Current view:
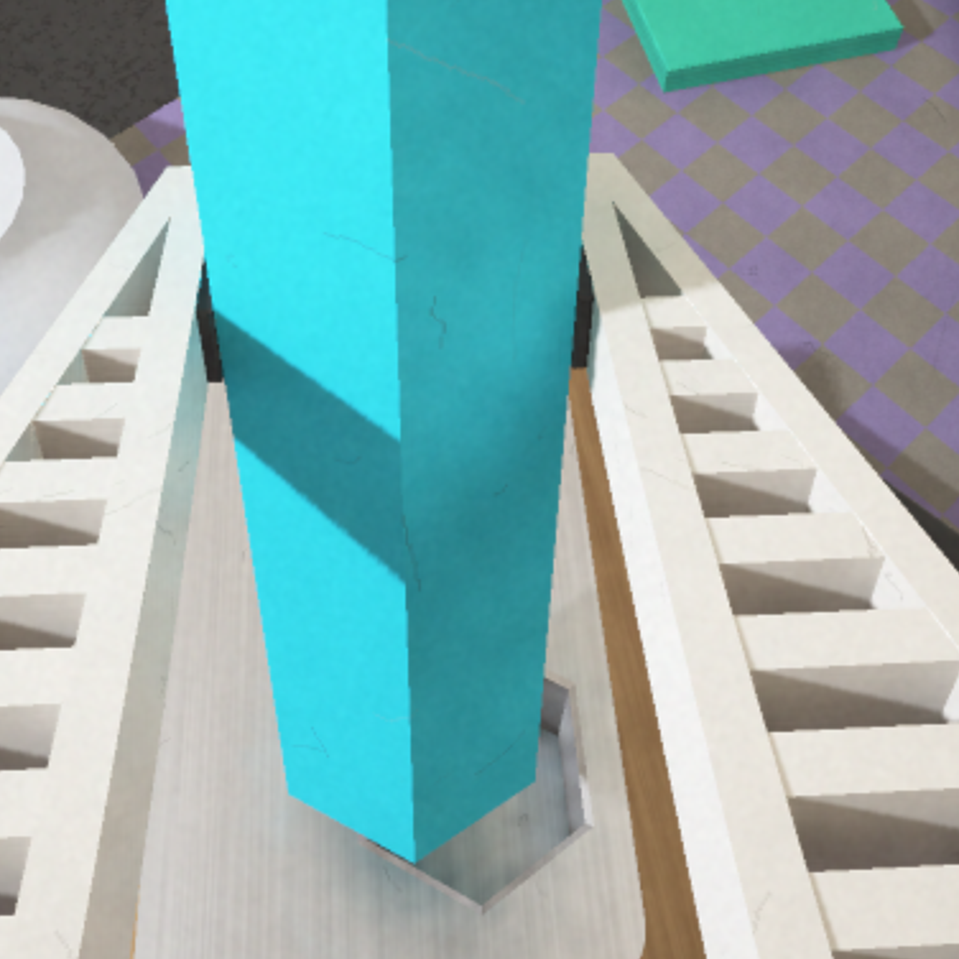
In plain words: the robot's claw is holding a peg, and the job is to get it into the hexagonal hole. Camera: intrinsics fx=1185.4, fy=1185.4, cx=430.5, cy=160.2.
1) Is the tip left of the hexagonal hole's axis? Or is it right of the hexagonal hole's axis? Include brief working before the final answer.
Tip at [409, 719], hexagonal hole at [470, 760]
Gap along the axis ≈ 23.8 mm
Pushed straight in, it lands at [417, 761]
Its miss has a component of 53.0 px left
Scale that way ≈ 7.16 px/mm
Offset = 53.0 / 7.16 = 7.4 mm
So: Left
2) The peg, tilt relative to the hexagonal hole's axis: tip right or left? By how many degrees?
Left, 1 degree
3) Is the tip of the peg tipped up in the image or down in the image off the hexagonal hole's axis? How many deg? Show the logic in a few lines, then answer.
Tip at [409, 719]
50 mm back along its center line: [400, 447]
If it were straight, that would be at [384, 582]
The difference has a component of 142.1 px up in the image
At about 10.2 px/mm, that's 142.1 / 10.2 = 13.9 mm
Its tail end leans asin(13.9 / 50) = 16° that way, so its tip points down in the image
So: Down, 16 degrees
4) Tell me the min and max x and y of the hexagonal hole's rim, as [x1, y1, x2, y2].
[362, 640, 583, 896]
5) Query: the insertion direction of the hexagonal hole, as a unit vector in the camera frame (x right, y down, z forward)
[0.03, 0.62, 0.79]
